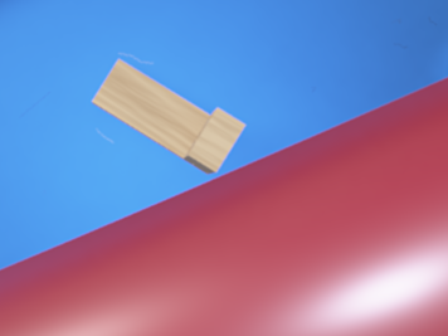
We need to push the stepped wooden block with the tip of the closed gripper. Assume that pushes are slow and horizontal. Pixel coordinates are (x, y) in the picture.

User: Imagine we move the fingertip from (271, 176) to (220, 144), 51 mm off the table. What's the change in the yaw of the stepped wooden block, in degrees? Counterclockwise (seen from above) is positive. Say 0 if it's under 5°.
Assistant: 0
